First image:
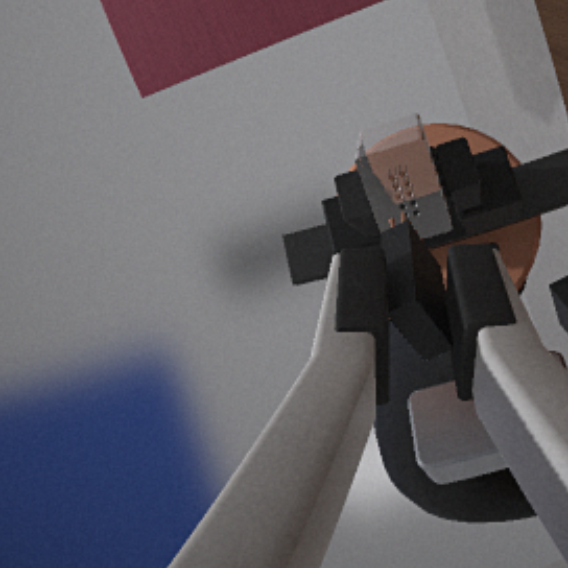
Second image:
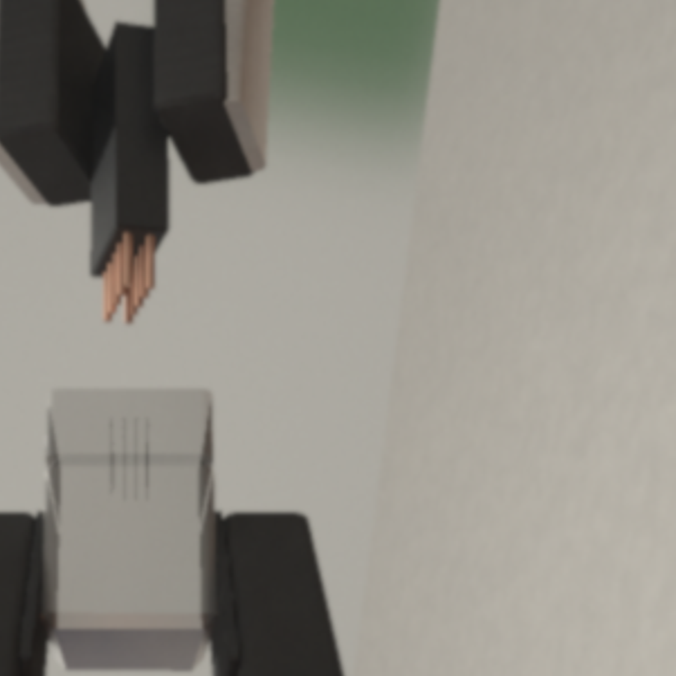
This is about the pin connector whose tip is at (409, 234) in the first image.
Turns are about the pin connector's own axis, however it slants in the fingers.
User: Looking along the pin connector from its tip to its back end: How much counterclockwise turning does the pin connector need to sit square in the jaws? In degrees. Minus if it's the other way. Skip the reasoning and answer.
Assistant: 31
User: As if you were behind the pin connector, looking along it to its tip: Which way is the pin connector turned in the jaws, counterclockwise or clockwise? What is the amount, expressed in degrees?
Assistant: Counterclockwise, 31 deg
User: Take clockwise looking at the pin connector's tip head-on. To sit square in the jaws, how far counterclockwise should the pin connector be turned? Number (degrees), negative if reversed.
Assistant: 31
